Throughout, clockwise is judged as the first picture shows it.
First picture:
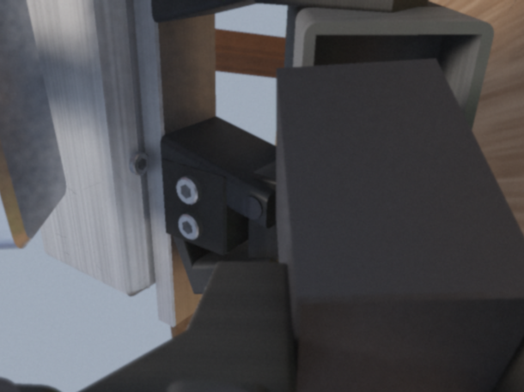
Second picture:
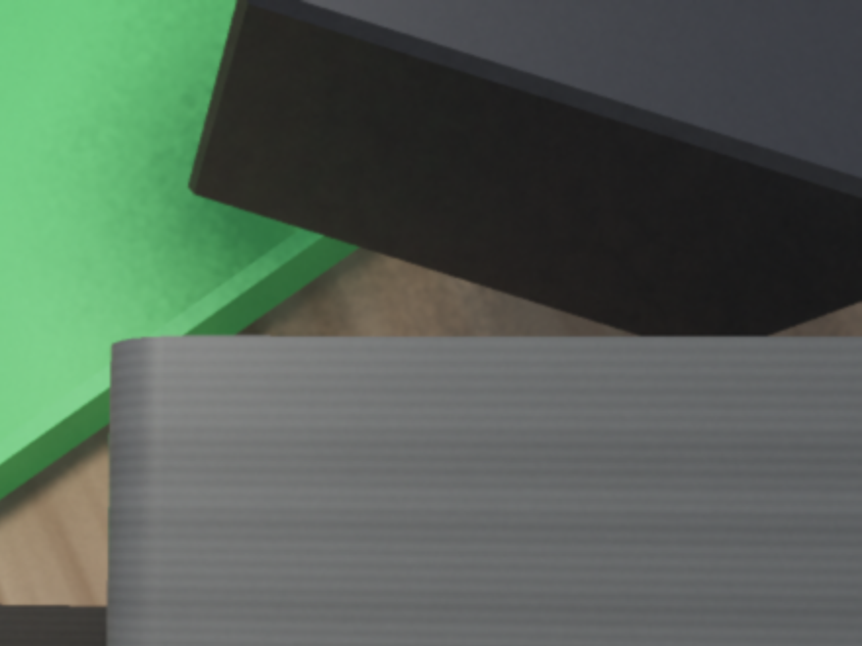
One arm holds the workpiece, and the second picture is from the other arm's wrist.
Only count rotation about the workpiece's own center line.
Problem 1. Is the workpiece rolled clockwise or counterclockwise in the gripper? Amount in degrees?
Counterclockwise, 3°
